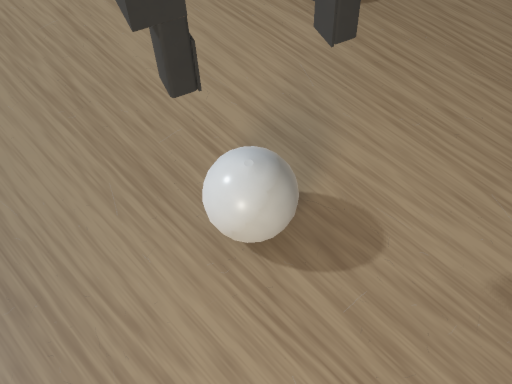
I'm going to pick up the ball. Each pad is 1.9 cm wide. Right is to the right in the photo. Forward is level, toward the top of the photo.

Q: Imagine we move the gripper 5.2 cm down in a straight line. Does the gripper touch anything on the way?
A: No.
